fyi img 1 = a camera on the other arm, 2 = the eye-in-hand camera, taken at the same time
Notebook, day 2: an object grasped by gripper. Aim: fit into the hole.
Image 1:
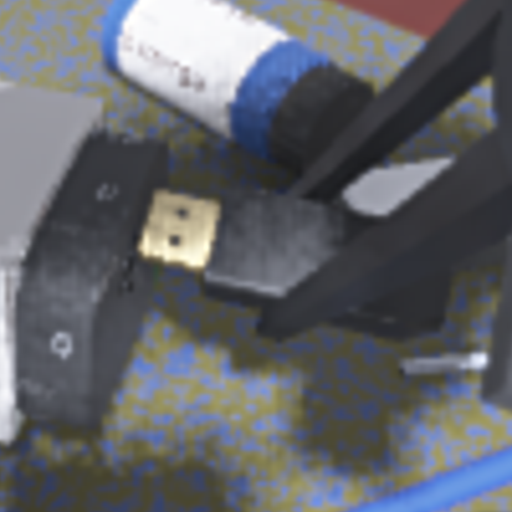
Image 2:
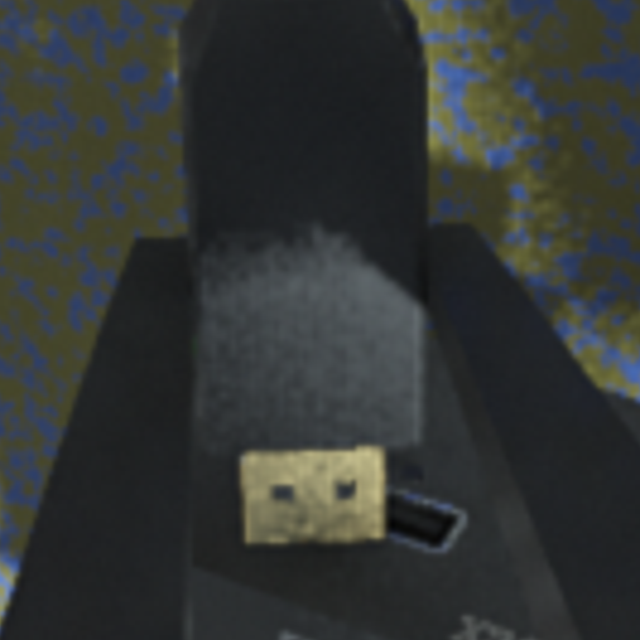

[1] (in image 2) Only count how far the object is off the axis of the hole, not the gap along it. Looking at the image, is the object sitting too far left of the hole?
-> Yes

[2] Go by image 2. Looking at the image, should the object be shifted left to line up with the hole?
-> No

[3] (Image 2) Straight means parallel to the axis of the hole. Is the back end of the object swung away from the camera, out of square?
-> Yes

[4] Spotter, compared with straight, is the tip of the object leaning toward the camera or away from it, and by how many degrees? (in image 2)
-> Toward the camera, 3°

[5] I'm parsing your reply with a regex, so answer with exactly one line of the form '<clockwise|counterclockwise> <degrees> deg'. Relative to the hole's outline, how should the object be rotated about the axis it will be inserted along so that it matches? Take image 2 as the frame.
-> clockwise 31 deg

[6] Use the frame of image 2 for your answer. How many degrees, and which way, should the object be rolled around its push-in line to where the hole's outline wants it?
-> 31° clockwise.

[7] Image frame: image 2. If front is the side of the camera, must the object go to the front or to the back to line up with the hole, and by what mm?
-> To the back, 3.7 mm.

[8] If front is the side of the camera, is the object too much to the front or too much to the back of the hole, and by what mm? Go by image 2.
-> Too much to the front, 3.7 mm.

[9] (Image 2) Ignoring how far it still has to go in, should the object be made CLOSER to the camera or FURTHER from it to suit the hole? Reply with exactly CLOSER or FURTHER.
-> FURTHER
